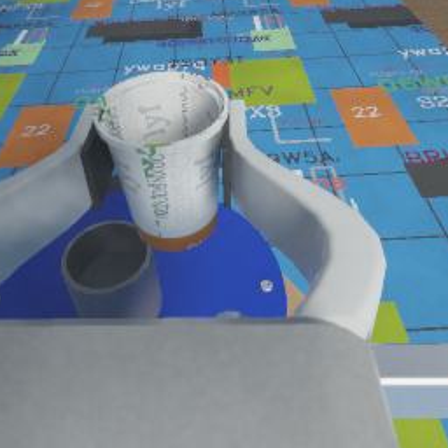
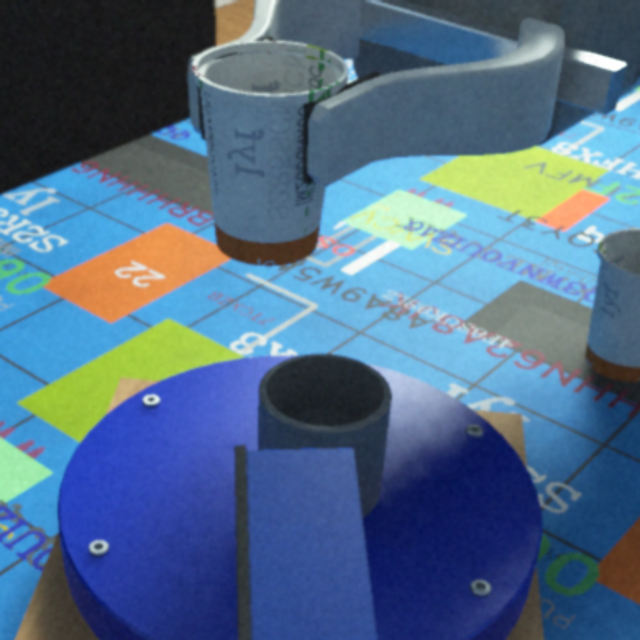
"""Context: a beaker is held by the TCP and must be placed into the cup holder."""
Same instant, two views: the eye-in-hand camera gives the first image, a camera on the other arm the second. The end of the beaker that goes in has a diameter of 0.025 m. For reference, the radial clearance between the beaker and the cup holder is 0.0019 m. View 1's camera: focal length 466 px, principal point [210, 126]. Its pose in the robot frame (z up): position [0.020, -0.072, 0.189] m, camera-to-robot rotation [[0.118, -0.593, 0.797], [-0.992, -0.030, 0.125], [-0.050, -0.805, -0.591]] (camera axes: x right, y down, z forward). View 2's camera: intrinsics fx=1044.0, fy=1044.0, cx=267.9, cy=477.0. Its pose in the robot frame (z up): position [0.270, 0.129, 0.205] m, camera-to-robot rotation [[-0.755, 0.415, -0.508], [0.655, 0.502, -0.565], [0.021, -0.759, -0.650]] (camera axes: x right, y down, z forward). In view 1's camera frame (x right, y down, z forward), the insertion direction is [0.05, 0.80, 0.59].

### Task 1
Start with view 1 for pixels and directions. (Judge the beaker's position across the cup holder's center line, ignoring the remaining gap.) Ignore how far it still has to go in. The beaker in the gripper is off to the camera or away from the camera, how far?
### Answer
To the camera, 16 mm.
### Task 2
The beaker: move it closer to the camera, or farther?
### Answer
Farther
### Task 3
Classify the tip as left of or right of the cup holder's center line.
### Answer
Right
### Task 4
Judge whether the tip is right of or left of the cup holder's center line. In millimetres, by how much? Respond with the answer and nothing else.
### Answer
24 mm right
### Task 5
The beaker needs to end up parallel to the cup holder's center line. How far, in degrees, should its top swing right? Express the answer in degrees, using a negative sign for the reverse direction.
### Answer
0.0
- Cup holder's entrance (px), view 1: [107, 253]
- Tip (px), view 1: [176, 218]
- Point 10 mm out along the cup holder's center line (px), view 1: [101, 235]
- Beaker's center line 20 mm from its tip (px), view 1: [169, 169]
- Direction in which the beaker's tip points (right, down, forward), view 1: [0.05, 0.80, 0.59]
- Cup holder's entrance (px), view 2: [325, 390]
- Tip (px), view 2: [266, 241]
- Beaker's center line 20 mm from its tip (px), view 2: [268, 163]
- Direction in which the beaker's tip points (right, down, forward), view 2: [-0.02, 0.76, 0.65]
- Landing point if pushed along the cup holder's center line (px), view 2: [264, 332]
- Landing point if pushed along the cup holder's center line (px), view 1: [183, 271]
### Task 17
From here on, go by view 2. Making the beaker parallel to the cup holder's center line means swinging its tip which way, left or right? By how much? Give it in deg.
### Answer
0.0°
